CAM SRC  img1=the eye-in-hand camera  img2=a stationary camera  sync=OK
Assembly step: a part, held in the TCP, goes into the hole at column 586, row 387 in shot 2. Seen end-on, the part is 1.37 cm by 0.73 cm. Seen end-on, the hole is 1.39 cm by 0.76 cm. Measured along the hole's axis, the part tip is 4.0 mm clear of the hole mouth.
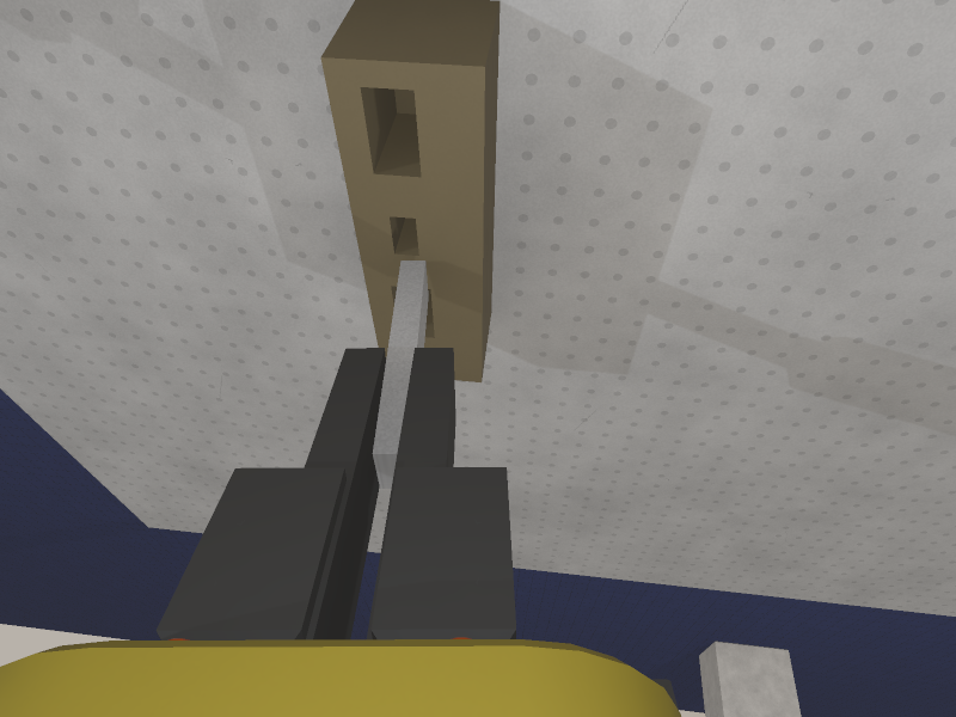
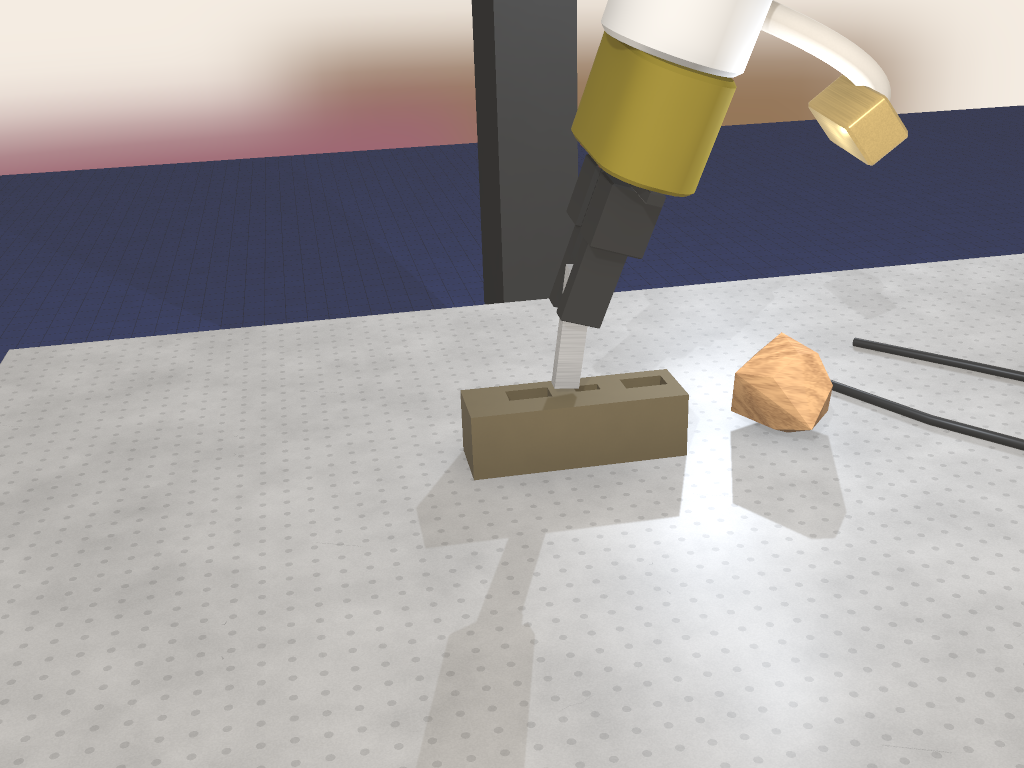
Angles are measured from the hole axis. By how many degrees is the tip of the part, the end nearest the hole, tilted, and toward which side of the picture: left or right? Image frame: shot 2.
7° to the left

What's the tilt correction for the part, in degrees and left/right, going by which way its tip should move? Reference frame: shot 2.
7° right

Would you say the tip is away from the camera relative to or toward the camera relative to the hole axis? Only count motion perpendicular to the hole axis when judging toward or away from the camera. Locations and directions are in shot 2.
toward

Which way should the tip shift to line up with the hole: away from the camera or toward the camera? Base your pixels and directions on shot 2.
away

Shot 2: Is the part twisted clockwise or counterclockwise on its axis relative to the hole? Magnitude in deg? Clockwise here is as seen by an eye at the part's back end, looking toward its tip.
counterclockwise, 1 degree

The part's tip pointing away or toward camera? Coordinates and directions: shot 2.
away

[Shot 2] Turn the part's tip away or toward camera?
toward

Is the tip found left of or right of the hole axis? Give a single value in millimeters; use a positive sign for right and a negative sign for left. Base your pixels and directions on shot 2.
-11.6

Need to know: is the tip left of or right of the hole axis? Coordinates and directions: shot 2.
left
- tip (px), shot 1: (415, 278)
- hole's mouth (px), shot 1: (404, 236)
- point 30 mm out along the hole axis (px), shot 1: (382, 311)
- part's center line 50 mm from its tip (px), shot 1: (400, 404)
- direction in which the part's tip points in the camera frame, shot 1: [0.00, -0.71, 0.70]
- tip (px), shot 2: (565, 385)
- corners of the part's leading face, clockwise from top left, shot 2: (551, 382), (575, 381), (578, 388), (554, 388)
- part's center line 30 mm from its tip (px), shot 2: (571, 335)
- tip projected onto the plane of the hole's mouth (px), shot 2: (565, 392)
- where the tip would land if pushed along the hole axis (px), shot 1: (417, 269)

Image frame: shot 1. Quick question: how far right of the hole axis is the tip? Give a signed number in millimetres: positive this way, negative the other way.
+6.2

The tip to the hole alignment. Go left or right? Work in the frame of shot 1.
left
